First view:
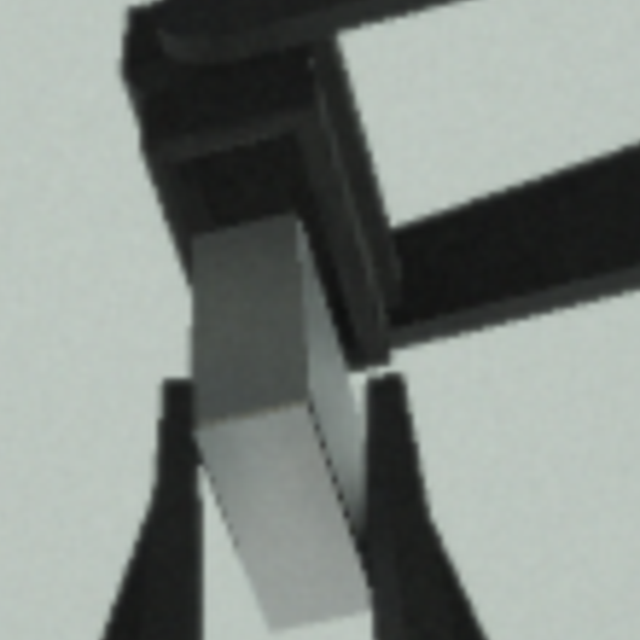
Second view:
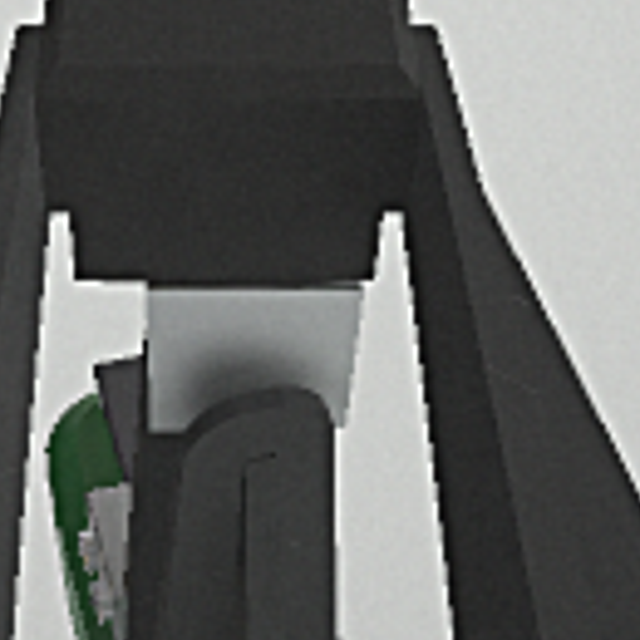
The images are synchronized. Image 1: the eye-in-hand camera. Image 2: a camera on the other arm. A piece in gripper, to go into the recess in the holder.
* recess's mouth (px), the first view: (270, 263)
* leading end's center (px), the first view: (278, 324)
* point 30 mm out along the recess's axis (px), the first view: (284, 530)
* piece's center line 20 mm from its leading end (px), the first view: (287, 503)
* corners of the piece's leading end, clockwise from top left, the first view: (193, 234), (297, 209), (358, 408), (261, 431)
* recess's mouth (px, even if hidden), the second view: (223, 223)
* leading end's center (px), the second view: (254, 254)
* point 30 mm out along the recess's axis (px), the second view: (219, 420)
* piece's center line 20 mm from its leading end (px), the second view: (248, 385)
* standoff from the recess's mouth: 4.4 mm
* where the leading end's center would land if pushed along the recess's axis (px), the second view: (255, 221)
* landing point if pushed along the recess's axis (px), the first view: (277, 291)

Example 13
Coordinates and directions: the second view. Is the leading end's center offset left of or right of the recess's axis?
right

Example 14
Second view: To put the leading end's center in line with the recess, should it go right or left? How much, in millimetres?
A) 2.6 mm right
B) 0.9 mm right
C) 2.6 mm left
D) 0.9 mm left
C

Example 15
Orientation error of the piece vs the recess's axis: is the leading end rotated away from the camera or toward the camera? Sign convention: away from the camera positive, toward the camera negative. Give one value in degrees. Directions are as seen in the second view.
0

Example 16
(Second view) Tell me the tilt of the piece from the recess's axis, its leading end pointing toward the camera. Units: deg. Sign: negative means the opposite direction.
0

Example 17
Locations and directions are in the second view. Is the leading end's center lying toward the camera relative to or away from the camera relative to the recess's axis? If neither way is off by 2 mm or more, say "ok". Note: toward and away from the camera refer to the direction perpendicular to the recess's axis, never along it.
ok

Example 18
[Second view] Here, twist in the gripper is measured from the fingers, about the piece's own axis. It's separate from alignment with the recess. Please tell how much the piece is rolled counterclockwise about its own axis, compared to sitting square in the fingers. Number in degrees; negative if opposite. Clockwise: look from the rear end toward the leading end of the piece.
15

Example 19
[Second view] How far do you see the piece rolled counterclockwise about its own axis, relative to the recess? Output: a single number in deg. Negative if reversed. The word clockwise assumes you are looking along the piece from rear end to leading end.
0

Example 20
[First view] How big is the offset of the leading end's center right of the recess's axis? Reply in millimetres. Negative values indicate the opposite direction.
0.4

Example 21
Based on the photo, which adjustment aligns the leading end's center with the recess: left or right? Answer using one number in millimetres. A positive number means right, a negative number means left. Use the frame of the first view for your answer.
-0.4
